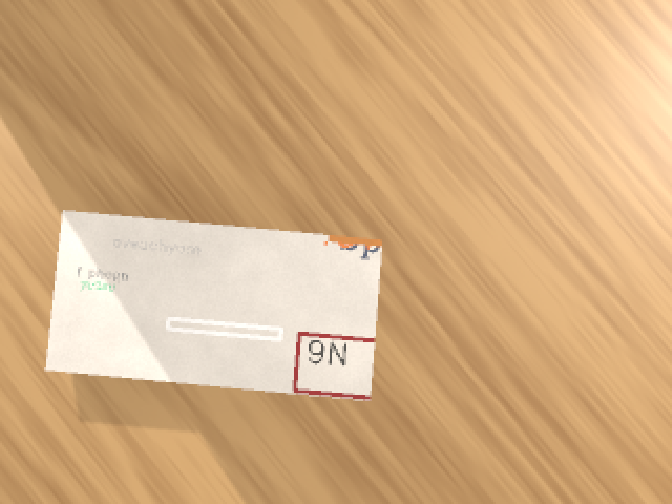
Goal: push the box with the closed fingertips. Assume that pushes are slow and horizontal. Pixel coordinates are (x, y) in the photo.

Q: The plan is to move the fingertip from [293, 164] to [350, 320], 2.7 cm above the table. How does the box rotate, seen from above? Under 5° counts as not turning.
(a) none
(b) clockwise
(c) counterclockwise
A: b
